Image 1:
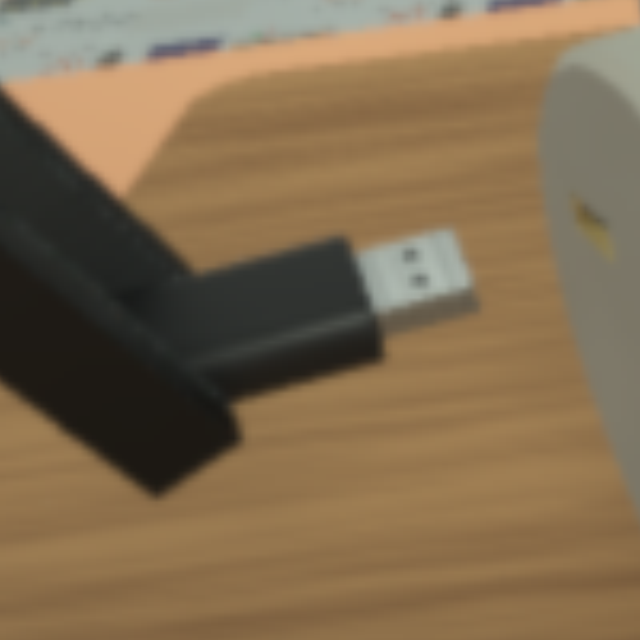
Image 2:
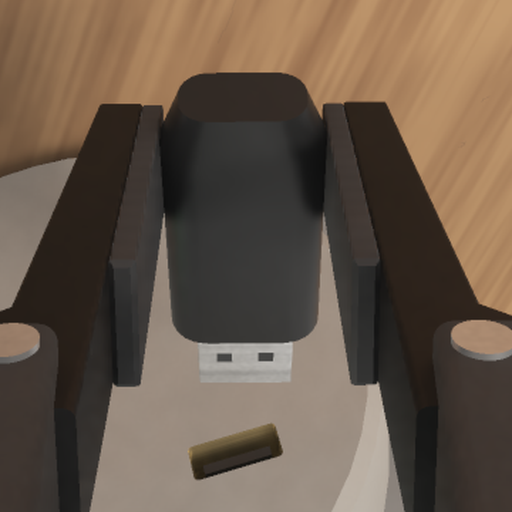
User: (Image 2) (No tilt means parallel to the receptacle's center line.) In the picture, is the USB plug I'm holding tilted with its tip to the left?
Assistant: Yes
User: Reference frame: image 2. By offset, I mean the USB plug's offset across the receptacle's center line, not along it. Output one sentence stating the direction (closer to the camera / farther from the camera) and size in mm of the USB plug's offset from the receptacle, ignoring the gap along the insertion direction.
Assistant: The USB plug is 2.1 mm farther from the camera.
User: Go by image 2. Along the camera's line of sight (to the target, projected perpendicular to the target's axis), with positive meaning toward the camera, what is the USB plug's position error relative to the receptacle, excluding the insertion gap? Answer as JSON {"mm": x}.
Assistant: {"mm": -2.1}
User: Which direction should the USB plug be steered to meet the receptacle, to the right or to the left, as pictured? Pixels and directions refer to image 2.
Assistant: It should be steered to the left.
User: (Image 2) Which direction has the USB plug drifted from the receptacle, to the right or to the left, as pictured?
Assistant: It has drifted to the right.
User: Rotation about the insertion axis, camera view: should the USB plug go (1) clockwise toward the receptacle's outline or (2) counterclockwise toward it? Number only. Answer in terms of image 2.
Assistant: 2
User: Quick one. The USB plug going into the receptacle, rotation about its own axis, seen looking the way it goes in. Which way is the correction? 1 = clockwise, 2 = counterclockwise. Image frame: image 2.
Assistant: 2
